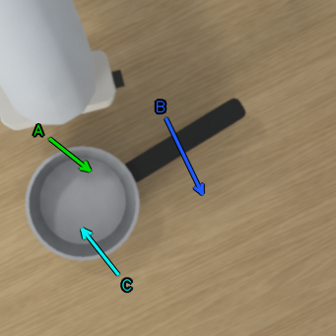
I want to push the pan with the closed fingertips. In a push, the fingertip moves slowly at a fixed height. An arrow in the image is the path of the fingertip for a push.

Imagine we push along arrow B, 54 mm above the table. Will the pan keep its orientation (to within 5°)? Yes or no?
No
